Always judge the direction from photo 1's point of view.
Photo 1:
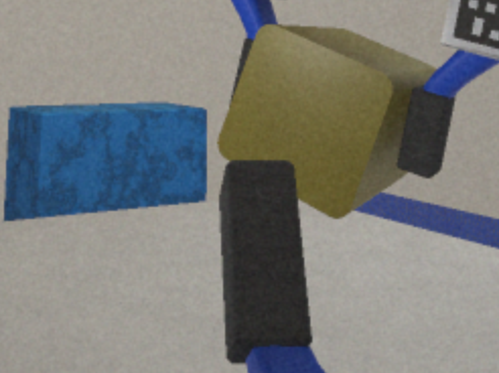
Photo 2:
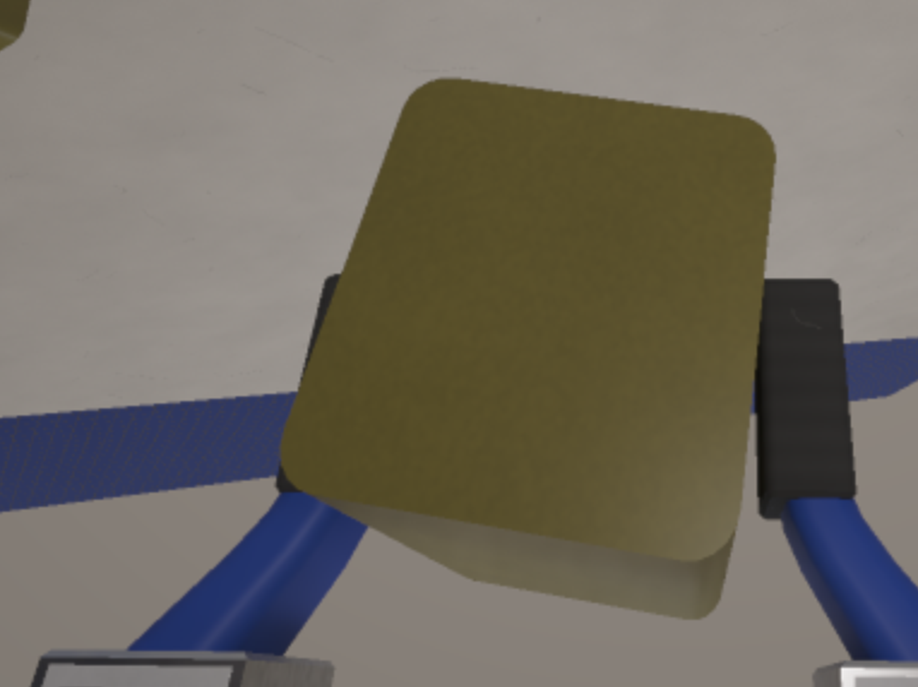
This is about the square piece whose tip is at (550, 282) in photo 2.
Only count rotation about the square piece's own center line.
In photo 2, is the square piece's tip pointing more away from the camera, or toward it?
toward
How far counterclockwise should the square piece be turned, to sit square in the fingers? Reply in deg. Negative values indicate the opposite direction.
8
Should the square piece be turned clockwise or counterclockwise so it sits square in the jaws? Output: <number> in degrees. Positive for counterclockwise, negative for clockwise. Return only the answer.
8
